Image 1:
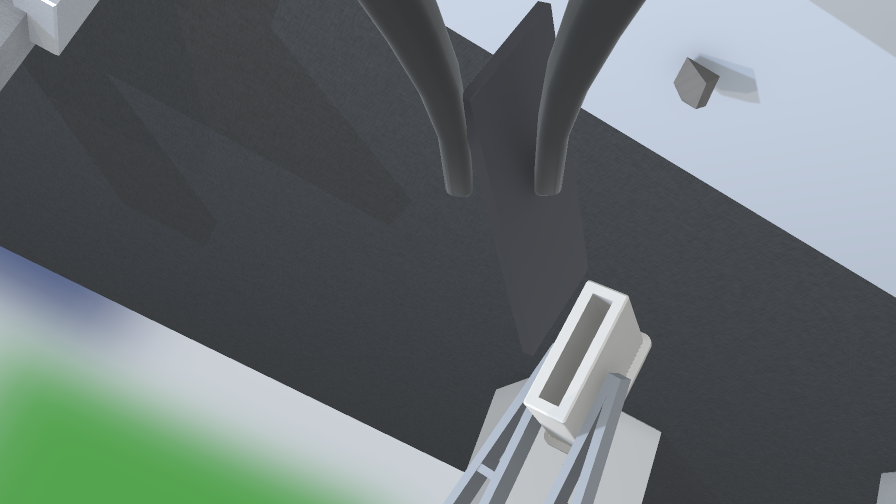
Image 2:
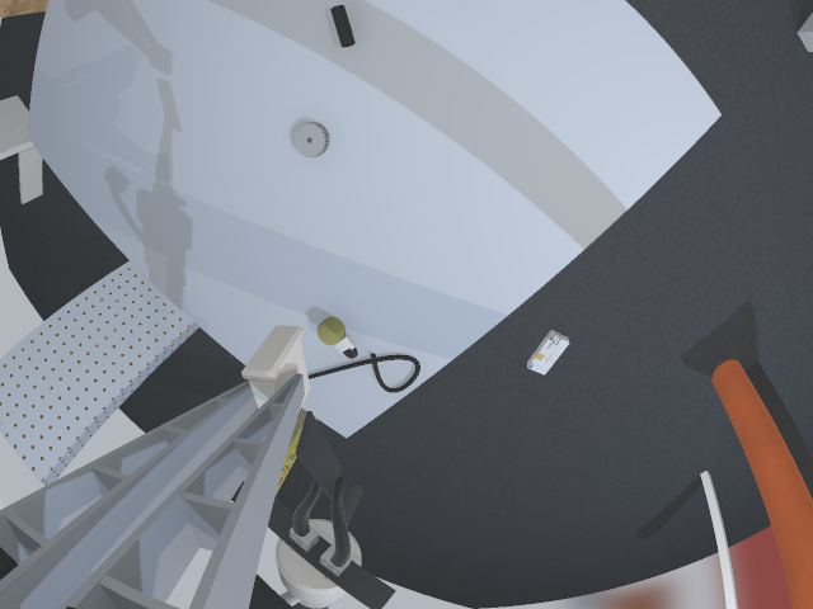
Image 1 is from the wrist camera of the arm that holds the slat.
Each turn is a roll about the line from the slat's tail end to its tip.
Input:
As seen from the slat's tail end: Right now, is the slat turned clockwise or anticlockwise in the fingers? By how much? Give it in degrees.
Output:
Clockwise, 31 degrees
